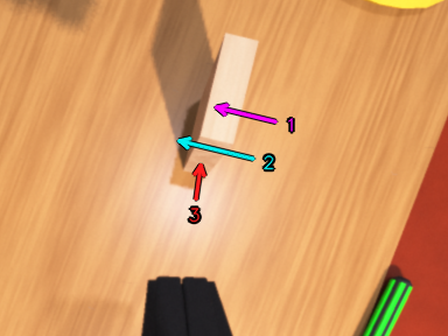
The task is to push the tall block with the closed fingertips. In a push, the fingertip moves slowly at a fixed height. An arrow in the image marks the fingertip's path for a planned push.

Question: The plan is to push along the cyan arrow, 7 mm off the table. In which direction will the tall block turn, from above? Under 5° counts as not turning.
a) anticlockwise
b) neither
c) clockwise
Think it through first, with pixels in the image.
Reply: The push goes from [252, 158] to [179, 140].
In the image, it goes mostly left.
The center of mass is at [214, 117]. Projected to the push's height, it's at [204, 135].
The push's line passes below the center of mass.
Pushing left, below the center of mass, turns it clockwise.
Answer: c
